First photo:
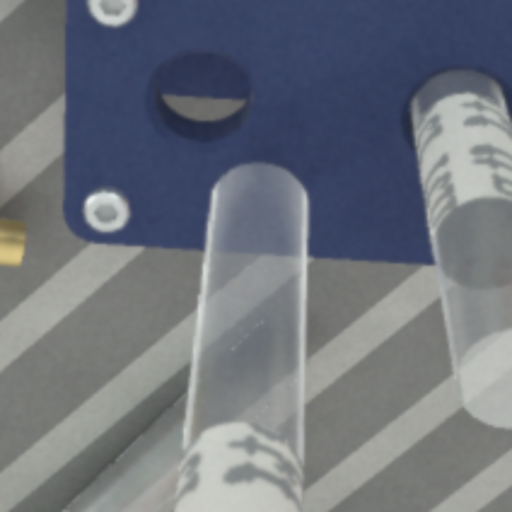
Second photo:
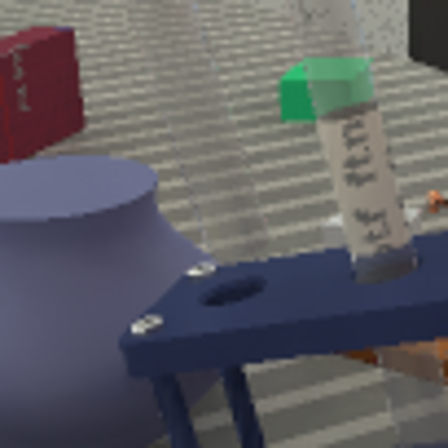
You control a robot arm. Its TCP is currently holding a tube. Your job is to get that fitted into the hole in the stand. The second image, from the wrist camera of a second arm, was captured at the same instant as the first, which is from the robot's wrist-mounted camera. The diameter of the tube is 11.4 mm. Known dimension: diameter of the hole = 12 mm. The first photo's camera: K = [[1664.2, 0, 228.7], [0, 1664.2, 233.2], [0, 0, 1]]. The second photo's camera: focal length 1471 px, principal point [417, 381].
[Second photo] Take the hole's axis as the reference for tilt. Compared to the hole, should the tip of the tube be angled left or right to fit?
Left.
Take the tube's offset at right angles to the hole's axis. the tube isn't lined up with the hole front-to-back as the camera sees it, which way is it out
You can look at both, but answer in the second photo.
forward, toward the camera
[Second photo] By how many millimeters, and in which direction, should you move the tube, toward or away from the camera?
9.9 mm away from the camera
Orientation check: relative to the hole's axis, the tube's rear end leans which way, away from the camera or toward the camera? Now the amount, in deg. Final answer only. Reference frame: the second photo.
Toward, 0.7°
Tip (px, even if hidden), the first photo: [259, 201]
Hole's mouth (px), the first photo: [203, 101]
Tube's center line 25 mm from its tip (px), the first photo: [251, 323]
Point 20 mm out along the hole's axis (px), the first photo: [197, 182]
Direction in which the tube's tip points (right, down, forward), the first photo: [0.05, -0.53, 0.85]
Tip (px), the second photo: [240, 249]
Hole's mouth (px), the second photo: [232, 291]
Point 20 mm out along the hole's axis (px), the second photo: [203, 190]
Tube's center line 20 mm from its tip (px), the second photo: [206, 143]
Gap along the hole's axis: 10.1 mm
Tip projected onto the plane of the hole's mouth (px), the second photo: [255, 301]
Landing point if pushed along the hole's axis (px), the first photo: [260, 160]
